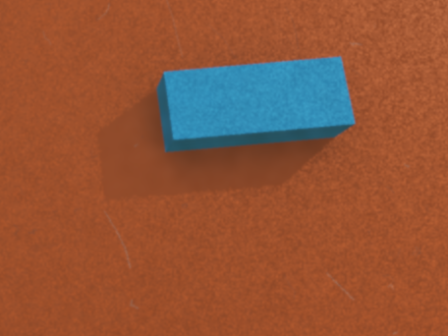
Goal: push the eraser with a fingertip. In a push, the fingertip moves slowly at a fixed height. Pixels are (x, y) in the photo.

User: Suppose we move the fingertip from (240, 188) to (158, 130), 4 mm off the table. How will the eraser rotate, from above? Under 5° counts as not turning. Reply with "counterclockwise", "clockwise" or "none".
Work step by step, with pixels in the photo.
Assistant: In the photo, it goes mostly left.
The center of mass is at (251, 105).
The push's line passes below the center of mass.
Pushing left, below the center of mass, turns it clockwise.
Answer: clockwise
